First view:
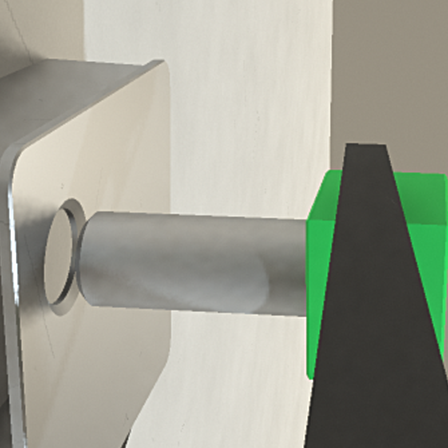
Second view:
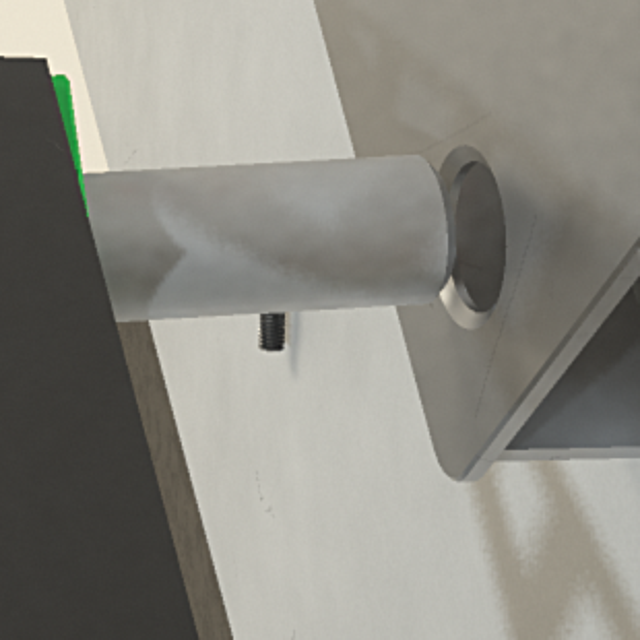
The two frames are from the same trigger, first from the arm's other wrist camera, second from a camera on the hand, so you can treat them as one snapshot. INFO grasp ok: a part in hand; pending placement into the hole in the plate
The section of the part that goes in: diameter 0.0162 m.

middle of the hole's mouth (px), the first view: (67, 256)
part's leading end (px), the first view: (90, 258)
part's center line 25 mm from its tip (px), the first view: (235, 264)
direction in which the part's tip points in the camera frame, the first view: [-1.00, -0.04, 0.09]
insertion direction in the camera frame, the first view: [-1.00, -0.08, 0.06]
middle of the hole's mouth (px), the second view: (465, 236)
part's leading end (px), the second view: (431, 228)
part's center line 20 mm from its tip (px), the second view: (249, 238)
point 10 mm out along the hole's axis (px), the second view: (375, 238)
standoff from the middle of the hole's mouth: 4 mm
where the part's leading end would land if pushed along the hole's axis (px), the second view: (464, 227)
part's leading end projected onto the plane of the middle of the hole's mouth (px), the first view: (69, 256)
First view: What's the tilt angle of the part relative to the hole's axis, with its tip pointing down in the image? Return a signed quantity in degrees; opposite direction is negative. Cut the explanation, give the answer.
+2
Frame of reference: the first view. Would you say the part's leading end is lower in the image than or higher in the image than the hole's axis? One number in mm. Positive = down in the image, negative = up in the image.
0
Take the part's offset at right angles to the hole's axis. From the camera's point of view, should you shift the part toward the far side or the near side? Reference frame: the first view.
The near side
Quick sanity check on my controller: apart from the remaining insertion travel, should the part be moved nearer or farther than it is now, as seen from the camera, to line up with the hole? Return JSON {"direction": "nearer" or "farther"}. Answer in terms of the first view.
{"direction": "nearer"}
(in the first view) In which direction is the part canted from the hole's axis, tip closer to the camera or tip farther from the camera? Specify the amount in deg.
2° farther
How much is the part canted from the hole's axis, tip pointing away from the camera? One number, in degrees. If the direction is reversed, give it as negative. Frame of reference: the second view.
-2
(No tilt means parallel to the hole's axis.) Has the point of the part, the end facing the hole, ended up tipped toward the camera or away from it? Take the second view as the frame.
Toward the camera
